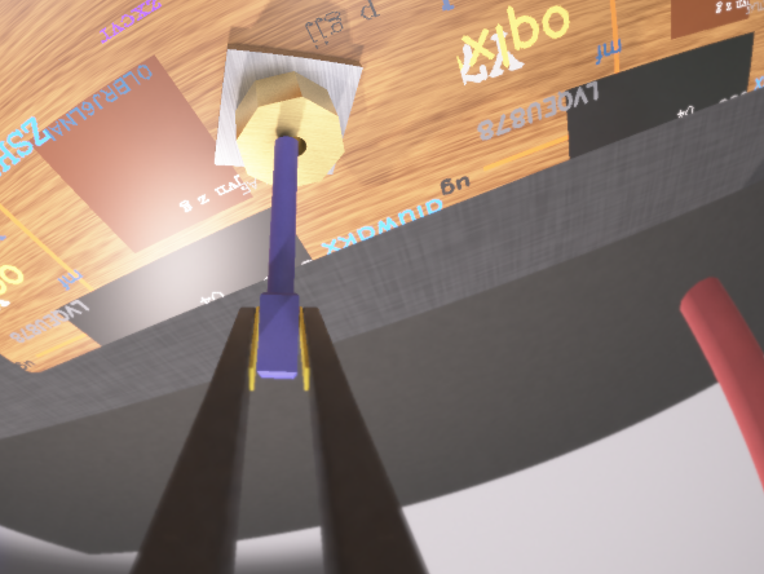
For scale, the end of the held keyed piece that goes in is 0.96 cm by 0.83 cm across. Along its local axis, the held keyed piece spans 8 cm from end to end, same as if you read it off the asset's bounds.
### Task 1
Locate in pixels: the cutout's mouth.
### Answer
[294, 147]
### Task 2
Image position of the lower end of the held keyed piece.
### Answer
[286, 142]
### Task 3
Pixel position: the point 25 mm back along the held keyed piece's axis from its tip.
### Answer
[283, 207]
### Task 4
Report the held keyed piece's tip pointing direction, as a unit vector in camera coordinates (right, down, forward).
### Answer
[0.04, -0.97, 0.25]
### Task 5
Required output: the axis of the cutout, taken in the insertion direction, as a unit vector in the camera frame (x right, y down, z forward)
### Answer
[-0.09, -0.75, 0.66]
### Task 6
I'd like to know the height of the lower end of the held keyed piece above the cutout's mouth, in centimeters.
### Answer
0.36
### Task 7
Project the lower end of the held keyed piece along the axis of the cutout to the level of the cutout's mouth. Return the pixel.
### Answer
[285, 137]
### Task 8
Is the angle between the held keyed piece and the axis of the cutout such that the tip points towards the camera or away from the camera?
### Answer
towards
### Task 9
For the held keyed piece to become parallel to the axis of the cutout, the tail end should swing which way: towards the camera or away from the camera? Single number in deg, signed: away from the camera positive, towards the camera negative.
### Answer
-25
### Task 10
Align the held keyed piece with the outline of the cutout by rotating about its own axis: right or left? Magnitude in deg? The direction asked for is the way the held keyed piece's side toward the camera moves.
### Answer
12 deg right
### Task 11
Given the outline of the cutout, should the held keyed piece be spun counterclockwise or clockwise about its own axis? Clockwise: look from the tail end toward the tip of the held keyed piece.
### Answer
clockwise
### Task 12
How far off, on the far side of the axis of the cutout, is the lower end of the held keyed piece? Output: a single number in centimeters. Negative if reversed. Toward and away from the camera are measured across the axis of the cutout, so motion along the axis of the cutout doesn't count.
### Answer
-0.46
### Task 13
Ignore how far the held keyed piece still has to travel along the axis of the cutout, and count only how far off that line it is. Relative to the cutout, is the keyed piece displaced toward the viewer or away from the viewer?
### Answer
Toward the viewer
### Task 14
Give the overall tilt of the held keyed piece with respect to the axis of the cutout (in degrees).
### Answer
28
